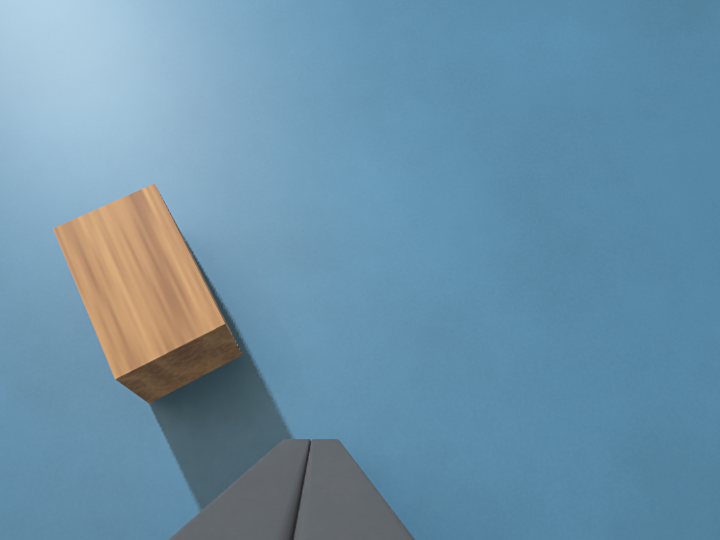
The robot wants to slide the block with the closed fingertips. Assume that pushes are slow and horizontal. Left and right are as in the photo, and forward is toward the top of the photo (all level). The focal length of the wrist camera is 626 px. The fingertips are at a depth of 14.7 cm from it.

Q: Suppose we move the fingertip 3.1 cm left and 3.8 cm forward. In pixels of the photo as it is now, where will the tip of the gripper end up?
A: (198, 295)

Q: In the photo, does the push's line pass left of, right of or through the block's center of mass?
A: Right of it

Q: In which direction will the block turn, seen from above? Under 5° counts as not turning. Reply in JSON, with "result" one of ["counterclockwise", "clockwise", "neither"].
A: {"result": "counterclockwise"}
